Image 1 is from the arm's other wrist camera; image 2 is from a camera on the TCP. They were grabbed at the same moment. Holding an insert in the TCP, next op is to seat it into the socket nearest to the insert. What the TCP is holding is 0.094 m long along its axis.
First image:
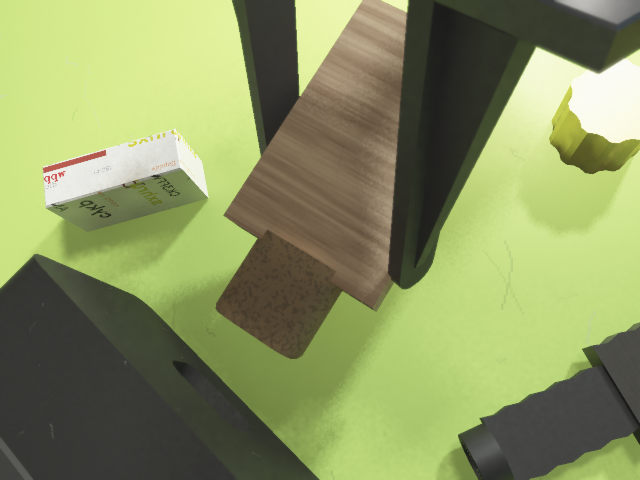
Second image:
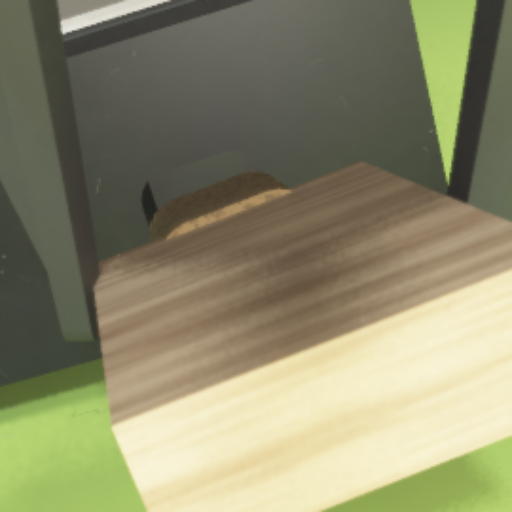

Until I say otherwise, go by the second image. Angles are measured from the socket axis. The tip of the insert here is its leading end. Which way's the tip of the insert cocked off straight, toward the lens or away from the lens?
Away
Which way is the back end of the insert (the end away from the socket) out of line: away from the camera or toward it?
Toward it
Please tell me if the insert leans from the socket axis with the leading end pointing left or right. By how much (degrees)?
left, 7°
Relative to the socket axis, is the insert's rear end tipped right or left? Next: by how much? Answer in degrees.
right, 7°
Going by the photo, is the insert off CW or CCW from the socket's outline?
It's off 3° CCW.
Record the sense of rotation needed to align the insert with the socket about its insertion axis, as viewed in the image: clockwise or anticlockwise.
clockwise
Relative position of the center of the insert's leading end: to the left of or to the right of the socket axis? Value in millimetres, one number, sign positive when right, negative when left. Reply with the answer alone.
2
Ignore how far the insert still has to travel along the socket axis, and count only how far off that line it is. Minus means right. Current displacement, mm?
-2 mm
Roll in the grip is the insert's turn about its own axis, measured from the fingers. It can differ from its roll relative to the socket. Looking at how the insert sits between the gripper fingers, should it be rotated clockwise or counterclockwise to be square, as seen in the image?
Clockwise
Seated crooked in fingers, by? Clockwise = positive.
-19°
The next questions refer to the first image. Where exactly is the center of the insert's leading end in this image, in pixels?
[257, 333]
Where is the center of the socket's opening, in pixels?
[212, 395]
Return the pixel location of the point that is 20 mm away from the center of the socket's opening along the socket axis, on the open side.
[264, 337]
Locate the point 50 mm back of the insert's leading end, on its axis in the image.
[356, 176]
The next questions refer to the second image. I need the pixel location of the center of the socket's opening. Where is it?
[210, 207]
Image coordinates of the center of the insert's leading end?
[223, 235]
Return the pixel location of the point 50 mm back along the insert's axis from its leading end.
[277, 300]
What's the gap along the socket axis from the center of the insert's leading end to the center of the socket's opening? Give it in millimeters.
19 mm
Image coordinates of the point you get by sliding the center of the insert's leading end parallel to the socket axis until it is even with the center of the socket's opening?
[221, 204]
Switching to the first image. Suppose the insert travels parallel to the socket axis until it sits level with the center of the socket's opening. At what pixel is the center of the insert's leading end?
[206, 389]
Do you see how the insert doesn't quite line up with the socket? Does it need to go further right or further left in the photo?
It needs to go further right.
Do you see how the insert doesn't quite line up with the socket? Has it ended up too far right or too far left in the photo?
It's ended up too far left.
